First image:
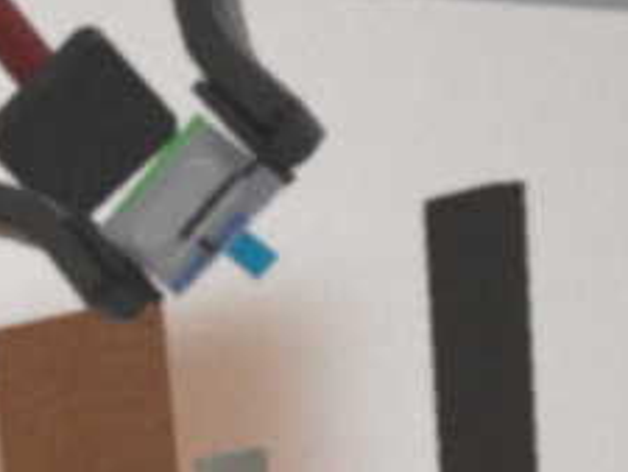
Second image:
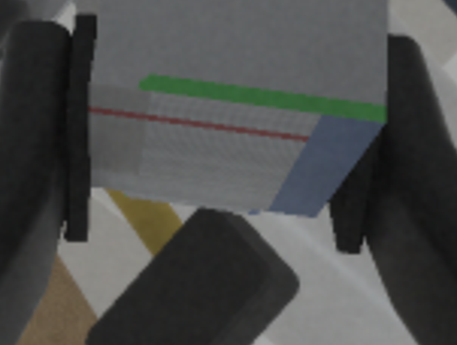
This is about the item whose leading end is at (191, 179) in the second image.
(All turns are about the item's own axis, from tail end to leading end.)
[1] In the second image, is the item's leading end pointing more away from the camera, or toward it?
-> Away
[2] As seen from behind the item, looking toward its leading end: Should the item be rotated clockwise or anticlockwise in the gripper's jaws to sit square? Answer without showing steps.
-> Anticlockwise
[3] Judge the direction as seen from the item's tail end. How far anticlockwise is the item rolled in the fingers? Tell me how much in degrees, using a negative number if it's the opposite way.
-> -6
